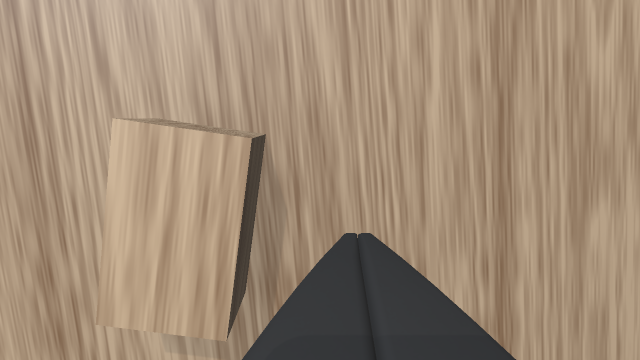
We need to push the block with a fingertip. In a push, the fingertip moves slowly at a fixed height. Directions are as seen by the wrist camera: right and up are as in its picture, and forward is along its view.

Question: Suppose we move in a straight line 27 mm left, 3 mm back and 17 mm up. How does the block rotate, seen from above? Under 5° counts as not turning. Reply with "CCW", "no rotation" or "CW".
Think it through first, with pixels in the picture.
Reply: The push goes from (356, 244) to (231, 166).
In the picture, it goes mostly left.
The center of mass is at (189, 219).
The push's line passes above the center of mass.
Pushing left, above the center of mass, turns it counterclockwise.
Answer: CCW
